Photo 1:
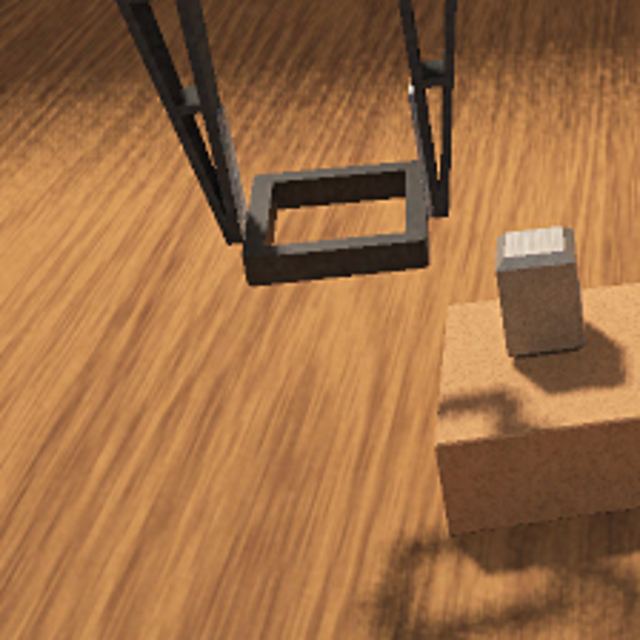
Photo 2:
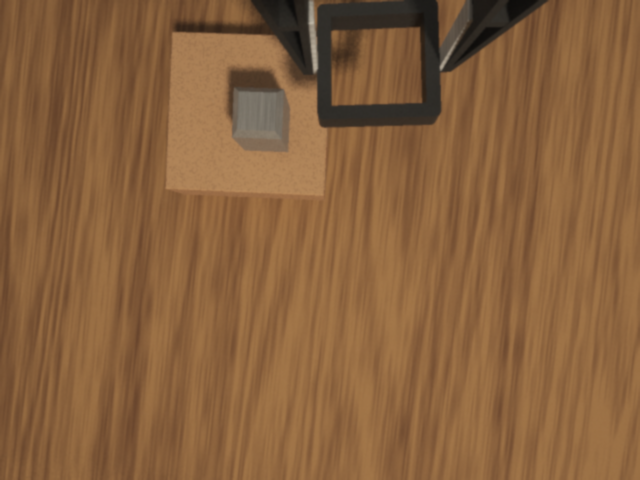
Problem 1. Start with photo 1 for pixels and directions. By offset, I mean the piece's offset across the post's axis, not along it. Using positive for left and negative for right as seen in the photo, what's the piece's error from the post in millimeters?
+36.1 mm
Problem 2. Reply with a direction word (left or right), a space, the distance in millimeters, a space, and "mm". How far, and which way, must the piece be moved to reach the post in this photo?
right 36.1 mm
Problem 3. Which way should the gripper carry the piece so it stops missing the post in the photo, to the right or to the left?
It should carry it to the right.
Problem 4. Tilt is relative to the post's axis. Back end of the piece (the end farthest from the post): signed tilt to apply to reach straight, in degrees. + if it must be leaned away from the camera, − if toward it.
6°
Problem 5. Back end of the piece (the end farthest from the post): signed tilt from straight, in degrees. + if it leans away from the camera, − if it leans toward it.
-6°
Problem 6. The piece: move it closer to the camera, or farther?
Farther
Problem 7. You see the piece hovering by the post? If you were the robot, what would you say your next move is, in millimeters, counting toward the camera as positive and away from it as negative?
-5.6 mm
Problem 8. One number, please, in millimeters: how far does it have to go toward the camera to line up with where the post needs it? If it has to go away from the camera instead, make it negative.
-5.6 mm
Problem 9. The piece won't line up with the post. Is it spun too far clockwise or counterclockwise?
It's spun 3° too far counterclockwise.
